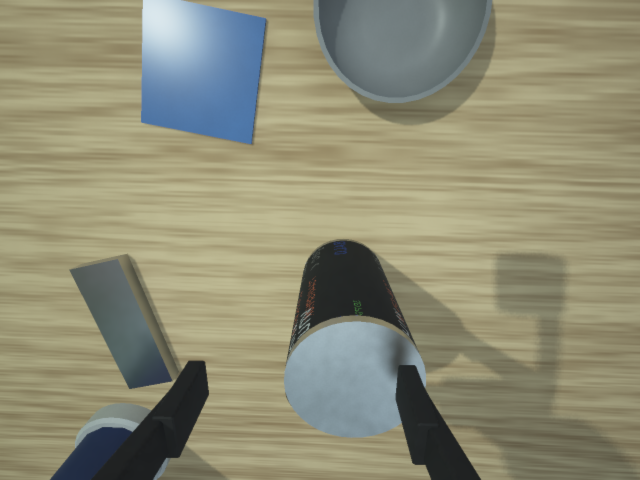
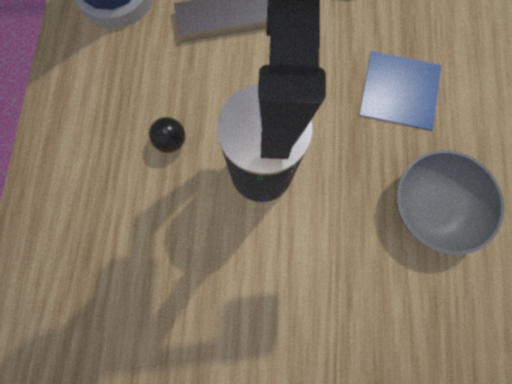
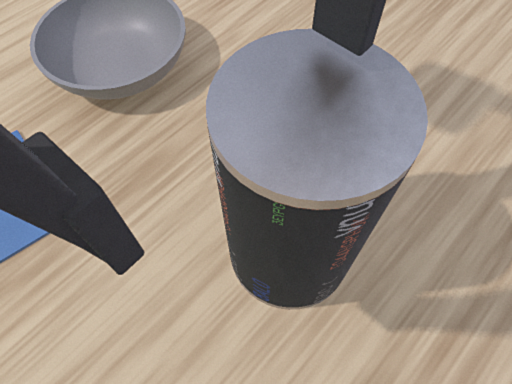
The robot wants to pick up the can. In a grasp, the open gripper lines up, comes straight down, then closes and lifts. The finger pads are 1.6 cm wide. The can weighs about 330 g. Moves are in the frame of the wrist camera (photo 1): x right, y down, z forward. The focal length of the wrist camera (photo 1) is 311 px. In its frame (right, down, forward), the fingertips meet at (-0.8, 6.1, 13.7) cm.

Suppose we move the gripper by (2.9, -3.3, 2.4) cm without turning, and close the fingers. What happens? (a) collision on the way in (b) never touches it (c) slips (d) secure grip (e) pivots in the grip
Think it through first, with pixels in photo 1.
Open fingertips: (279, 294) and (441, 297)
Their height above the table: 9.6 cm
Way in: clear.
The fingers overlap it by 2.6 cm from their tips.
They meet a corner or a slope.
That's too steep for friction to hold.
Answer: c

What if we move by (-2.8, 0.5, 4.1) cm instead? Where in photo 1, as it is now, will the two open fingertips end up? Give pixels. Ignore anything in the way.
(185, 355) and (329, 358)

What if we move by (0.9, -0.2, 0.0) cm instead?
(228, 372) and (417, 376)
